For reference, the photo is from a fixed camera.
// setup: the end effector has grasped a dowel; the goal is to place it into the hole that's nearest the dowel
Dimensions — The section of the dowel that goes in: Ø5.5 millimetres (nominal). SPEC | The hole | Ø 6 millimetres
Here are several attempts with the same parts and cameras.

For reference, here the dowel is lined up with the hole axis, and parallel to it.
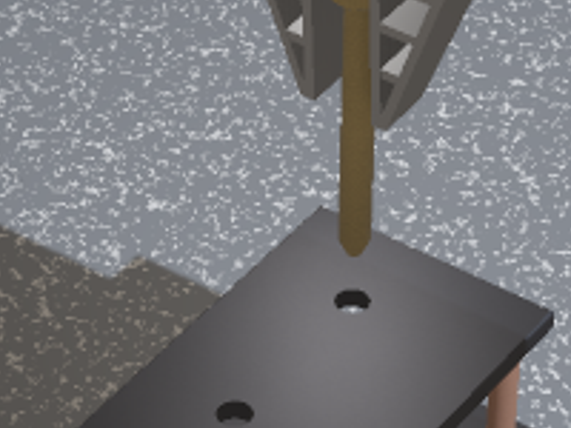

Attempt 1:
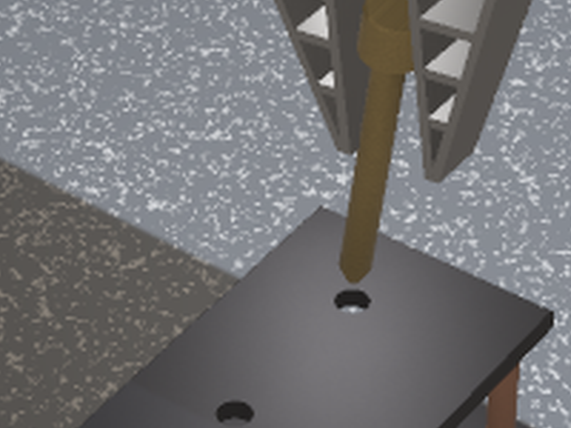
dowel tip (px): (353, 277)
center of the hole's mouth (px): (352, 301)

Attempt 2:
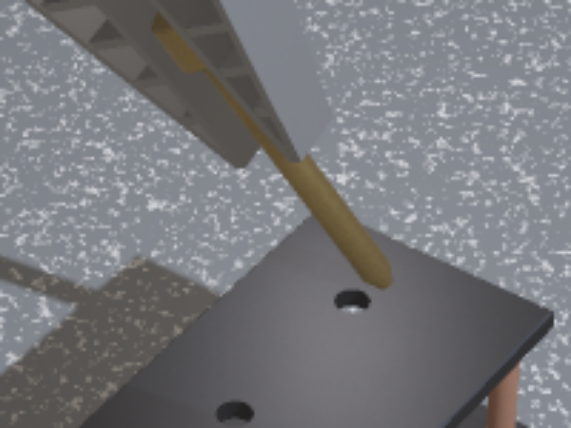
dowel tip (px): (386, 284)
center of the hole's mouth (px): (352, 301)

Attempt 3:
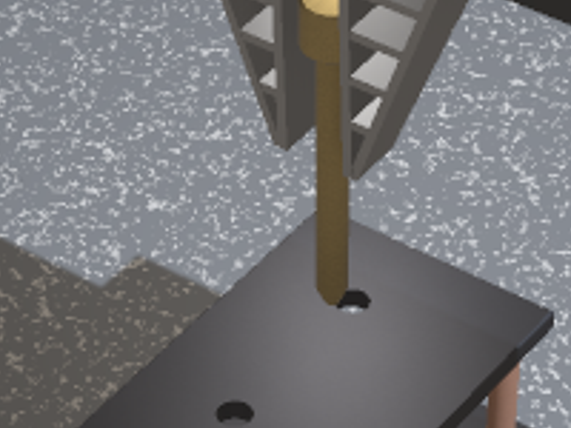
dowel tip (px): (331, 300)
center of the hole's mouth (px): (352, 301)

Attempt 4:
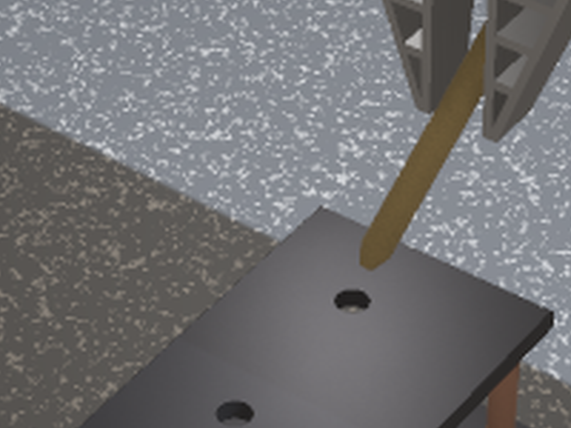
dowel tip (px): (366, 265)
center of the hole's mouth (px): (352, 301)
